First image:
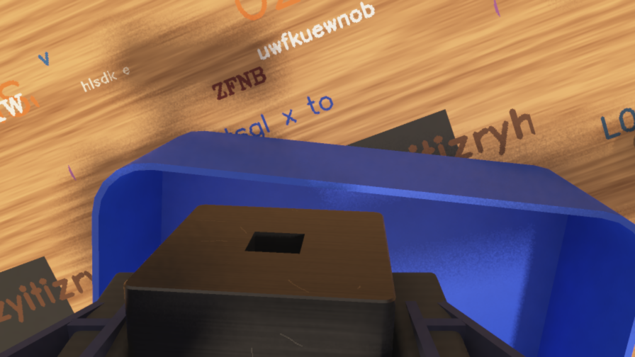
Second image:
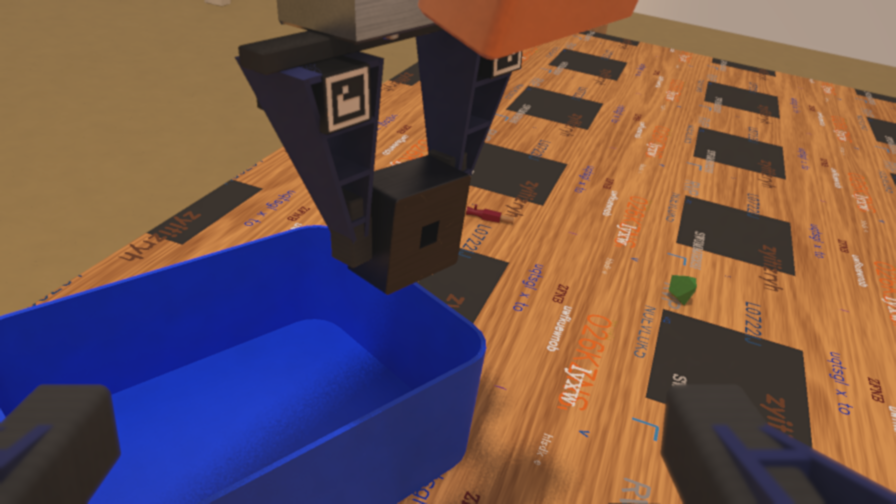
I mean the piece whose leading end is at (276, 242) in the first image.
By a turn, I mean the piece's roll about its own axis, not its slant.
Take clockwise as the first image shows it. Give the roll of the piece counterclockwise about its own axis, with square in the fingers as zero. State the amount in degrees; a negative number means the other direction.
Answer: -4.0
